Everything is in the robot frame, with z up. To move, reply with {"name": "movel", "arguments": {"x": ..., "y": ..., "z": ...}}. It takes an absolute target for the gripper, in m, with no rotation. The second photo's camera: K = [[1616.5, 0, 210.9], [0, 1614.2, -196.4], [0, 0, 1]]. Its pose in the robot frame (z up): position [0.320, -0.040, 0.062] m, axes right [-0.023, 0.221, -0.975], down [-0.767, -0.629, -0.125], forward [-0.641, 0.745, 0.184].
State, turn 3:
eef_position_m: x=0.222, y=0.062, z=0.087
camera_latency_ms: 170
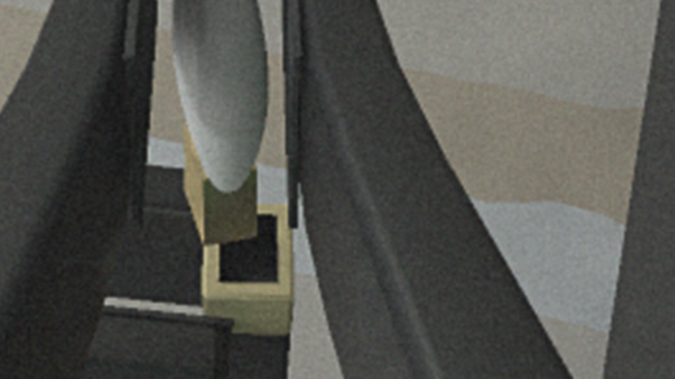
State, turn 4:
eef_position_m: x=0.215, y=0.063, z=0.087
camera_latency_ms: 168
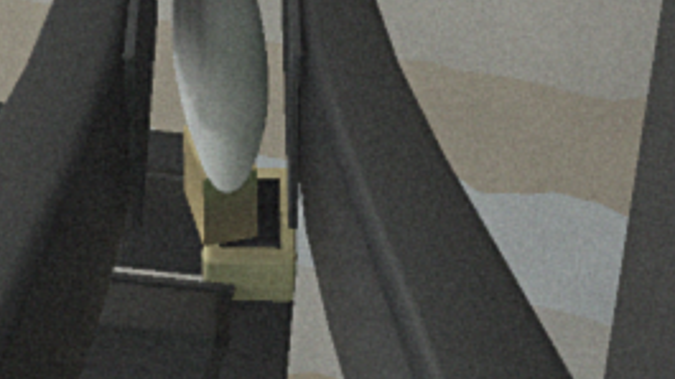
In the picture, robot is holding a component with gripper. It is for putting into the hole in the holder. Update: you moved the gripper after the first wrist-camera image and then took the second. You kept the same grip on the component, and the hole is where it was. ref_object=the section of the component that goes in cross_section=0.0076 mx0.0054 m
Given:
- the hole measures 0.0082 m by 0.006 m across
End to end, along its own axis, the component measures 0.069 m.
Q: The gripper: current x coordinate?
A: 0.215
